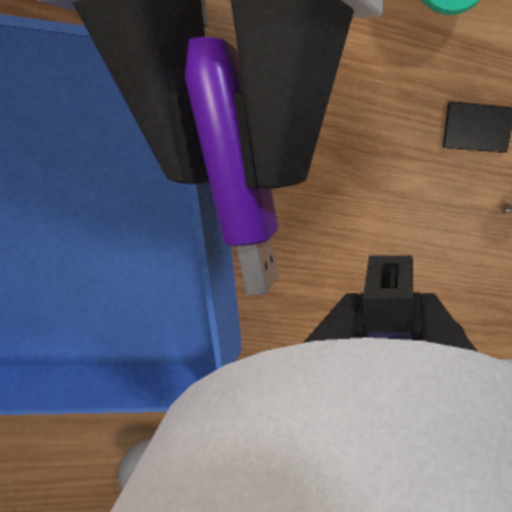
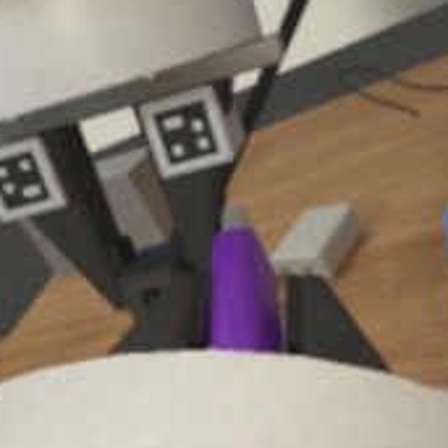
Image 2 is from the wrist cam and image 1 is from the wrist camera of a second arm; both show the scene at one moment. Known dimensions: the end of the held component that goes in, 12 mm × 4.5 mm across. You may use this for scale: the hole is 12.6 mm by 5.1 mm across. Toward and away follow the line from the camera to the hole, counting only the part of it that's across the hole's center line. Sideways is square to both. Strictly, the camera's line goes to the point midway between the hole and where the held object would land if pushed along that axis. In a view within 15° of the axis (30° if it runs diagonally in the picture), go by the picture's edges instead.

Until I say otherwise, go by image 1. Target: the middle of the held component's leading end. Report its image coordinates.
(263, 286)

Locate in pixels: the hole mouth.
(389, 274)

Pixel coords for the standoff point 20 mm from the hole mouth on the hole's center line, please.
(387, 212)

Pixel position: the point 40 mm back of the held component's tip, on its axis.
(225, 100)

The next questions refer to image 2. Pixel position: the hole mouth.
(158, 312)

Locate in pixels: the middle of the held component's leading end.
(243, 227)

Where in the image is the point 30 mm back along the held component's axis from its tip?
(247, 320)

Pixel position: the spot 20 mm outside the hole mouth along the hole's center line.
(136, 351)

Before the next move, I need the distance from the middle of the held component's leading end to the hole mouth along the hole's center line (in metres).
0.010 m

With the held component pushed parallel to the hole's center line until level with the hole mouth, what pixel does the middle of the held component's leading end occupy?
(248, 213)

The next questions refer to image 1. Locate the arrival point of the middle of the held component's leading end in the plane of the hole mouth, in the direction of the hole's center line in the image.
(272, 317)

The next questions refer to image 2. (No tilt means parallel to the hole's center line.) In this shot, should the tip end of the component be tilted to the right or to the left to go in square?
It should be tilted to the right.

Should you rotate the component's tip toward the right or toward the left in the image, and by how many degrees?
Toward the right, 14°

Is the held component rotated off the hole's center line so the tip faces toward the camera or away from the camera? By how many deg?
toward, 10°

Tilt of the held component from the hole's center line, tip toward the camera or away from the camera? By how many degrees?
toward, 10°

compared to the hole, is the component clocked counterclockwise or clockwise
counterclockwise

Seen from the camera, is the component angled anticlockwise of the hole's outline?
Yes

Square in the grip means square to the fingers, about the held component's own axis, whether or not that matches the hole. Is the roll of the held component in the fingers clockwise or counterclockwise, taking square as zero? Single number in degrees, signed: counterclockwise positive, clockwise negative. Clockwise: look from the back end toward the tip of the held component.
+23

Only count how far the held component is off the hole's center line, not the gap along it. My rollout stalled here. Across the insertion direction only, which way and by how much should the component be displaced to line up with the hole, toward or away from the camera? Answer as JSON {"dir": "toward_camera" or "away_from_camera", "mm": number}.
{"dir": "away_from_camera", "mm": 33}

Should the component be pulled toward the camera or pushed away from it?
pushed
